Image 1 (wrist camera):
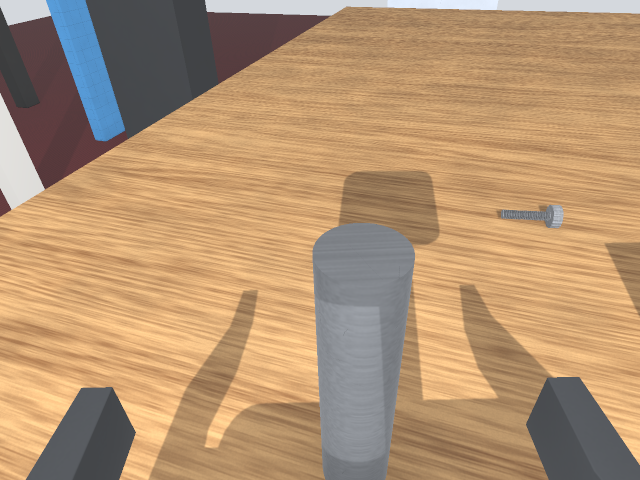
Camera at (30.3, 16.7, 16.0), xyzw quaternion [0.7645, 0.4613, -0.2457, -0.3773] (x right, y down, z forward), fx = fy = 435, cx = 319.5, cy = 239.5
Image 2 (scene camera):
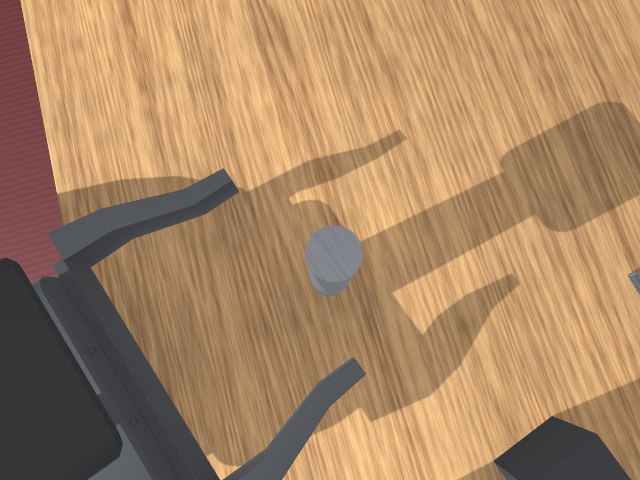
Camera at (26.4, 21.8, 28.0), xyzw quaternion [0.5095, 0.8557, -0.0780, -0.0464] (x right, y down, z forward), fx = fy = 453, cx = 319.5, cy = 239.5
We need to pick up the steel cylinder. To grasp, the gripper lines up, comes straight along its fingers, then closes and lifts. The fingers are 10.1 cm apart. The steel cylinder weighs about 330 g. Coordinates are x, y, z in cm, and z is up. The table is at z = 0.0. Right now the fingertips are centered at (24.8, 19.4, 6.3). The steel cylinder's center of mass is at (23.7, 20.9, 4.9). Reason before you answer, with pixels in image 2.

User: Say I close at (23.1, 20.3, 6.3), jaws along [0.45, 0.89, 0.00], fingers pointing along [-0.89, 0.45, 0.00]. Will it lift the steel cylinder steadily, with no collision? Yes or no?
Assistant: Open fingertips: (267, 165) and (387, 334)
Their height above the table: 6.3 cm
Way in: clear.
The fingers overlap it by 1.4 cm from their tips.
Width at the pads: 2.5 cm
Once gripped, the pads press on it head-on.
Weight: about 330 g
Center of mass: (331, 267)
The pads can hold that.
Answer: Yes
